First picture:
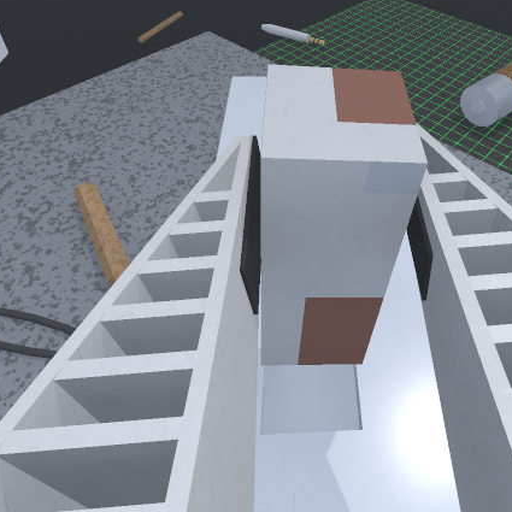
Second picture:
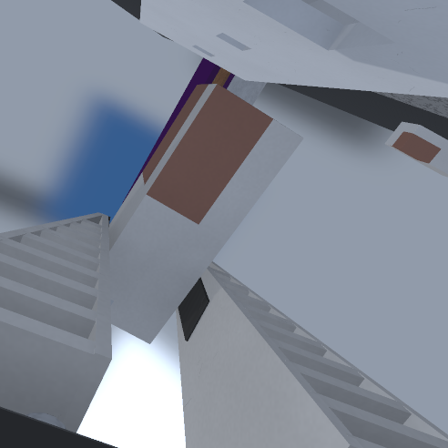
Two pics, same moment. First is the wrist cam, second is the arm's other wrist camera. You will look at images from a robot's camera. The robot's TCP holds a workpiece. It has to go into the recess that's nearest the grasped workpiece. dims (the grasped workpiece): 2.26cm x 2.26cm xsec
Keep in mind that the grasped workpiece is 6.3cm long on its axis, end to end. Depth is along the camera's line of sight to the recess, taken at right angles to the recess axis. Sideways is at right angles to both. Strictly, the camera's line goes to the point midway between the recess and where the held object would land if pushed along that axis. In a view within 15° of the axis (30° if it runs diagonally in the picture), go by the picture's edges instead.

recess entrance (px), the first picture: (310, 380)
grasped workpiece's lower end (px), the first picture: (310, 317)
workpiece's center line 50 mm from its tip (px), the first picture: (331, 169)
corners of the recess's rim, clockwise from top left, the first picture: (265, 337), (353, 334), (362, 429), (260, 434)
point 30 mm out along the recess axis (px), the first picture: (312, 317)
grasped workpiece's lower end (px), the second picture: (244, 108)
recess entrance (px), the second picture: (308, 19)
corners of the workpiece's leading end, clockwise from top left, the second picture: (197, 84), (217, 83), (304, 138), (265, 127)
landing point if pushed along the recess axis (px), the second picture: (298, 22)
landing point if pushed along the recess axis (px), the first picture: (309, 360)
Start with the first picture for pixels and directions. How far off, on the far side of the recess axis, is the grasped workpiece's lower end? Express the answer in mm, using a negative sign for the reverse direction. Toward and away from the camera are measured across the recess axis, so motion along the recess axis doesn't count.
+5
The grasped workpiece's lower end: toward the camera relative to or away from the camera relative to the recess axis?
away
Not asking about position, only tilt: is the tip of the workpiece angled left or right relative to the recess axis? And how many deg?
left, 3 deg
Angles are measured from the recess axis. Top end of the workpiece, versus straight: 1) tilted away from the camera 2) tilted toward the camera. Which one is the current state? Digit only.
2
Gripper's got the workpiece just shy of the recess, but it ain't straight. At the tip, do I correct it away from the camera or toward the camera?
Toward
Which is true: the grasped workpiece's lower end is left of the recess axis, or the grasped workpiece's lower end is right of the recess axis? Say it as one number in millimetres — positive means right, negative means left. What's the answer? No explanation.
0
